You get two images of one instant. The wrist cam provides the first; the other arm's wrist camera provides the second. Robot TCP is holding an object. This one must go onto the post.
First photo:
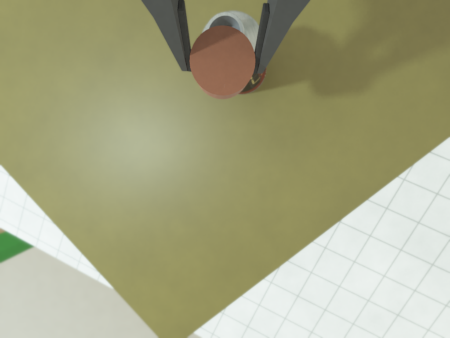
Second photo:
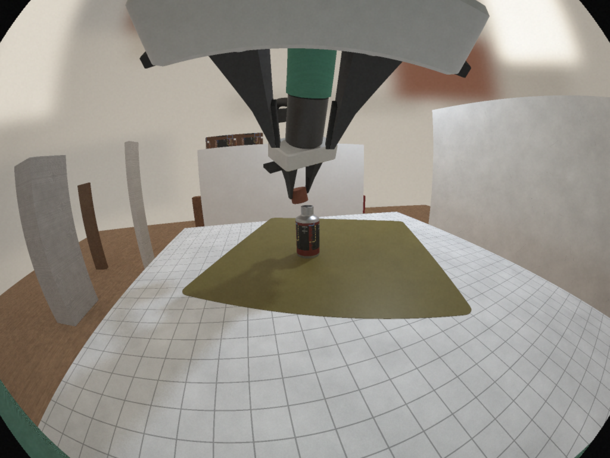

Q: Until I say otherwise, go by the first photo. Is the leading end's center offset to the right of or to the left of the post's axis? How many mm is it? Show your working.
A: Leading end at (222, 70), post at (224, 33)
Gap along the axis ≈ 4.9 mm
Pushed straight on, it lands at (224, 73)
Its miss has a component of 0.0 px right
Scale that way ≈ 1.95 px/mm
Offset = 0.0 / 1.95 = 0.0 mm
Answer: 0.0 mm
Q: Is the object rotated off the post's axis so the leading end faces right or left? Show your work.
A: Leading end at (222, 70)
20 mm back along its center line: (222, 62)
If it were straight, that would be at (213, 60)
The difference has a component of 9.2 px right
At about 2.37 px/mm, that's 9.2 / 2.37 = 3.9 mm
Its top leans asin(3.9 / 20) = 11° that way, so its leading end points left
Answer: left
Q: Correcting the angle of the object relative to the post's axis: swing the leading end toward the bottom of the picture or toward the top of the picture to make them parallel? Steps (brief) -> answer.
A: Leading end at (222, 70)
20 mm back along its center line: (222, 62)
If it were straight, that would be at (213, 60)
The difference has a component of 2.2 px toward the bottom of the picture
At about 2.55 px/mm, that's 2.2 / 2.55 = 0.9 mm
Its top leans asin(0.9 / 20) = 3° that way, so its leading end points toward the top of the picture
Answer: down
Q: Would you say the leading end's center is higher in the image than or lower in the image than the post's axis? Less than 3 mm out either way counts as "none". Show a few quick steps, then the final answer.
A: Leading end at (222, 70), post at (224, 33)
Gap along the axis ≈ 4.9 mm
Pushed straight on, it lands at (224, 73)
Its miss has a component of 39.7 px toward the bottom of the picture
Scale that way ≈ 2.1 px/mm
Offset = 39.7 / 2.1 = 18.9 mm
Answer: lower
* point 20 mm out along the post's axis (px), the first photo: (215, 15)
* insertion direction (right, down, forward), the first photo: [0.18, -0.15, 0.97]
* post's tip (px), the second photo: (307, 206)
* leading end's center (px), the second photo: (300, 201)
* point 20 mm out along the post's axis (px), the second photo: (306, 193)
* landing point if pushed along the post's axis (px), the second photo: (300, 204)
